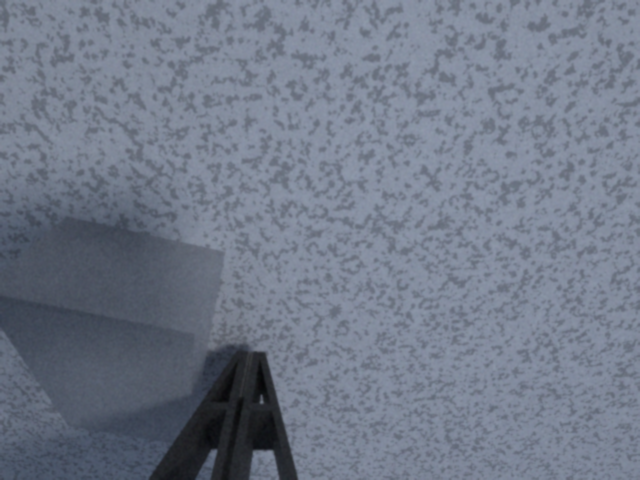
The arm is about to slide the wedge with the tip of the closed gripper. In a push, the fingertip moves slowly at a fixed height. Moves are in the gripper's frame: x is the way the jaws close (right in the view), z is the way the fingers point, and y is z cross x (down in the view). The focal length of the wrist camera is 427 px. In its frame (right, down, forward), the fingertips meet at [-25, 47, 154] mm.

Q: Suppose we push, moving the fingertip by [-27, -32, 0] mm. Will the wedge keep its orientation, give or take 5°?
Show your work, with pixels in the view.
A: The push goes from [252, 369] to [163, 296].
In the view, it goes mostly left.
The center of mass is at [126, 344]. Projected to the push's height, it's at [129, 339].
The push's line passes above the center of mass.
Pushing left, above the center of mass, turns it counterclockwise.
Answer: No
